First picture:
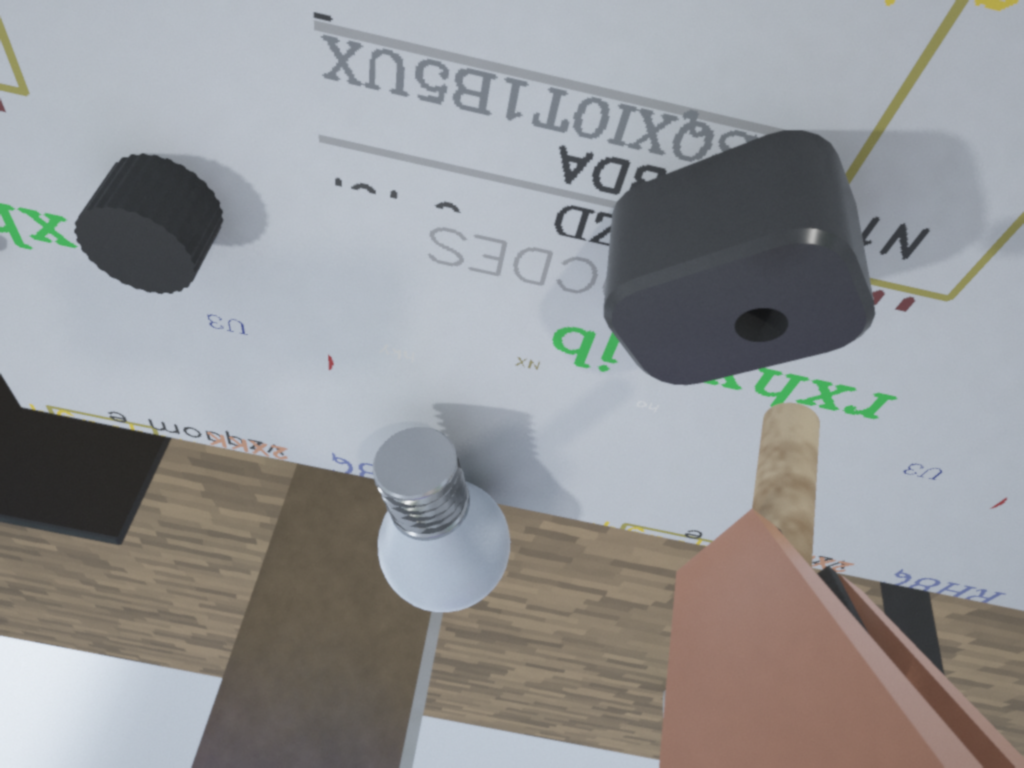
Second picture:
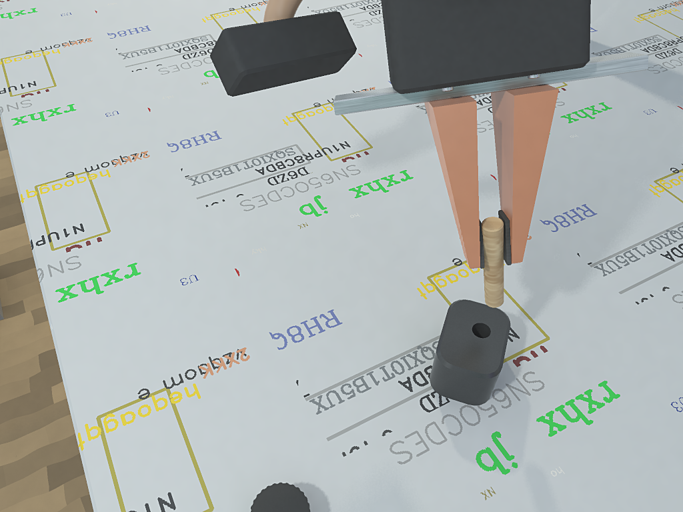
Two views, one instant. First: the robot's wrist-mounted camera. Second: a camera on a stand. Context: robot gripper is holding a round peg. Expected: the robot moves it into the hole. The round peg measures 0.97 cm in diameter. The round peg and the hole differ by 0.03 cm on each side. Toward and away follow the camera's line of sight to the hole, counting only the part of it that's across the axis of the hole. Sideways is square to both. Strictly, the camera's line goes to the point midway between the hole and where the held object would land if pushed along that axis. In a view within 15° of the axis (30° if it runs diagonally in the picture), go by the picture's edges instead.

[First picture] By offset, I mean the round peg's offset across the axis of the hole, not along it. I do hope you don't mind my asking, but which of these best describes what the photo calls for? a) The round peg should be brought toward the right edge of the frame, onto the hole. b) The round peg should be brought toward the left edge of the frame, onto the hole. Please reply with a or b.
b
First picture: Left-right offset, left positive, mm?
-4.1 mm
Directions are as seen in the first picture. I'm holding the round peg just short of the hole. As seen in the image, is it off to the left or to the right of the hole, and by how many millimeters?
To the right, 4.1 mm
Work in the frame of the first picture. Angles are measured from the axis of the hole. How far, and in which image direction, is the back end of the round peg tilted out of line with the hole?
7° to the left
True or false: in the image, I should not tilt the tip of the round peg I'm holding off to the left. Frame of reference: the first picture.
False
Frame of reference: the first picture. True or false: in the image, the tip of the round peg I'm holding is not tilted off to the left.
True
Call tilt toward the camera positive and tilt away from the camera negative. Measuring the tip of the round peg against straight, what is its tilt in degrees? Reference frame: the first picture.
-11°
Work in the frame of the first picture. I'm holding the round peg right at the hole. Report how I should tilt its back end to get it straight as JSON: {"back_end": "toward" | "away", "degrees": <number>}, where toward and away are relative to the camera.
{"back_end": "away", "degrees": 11}
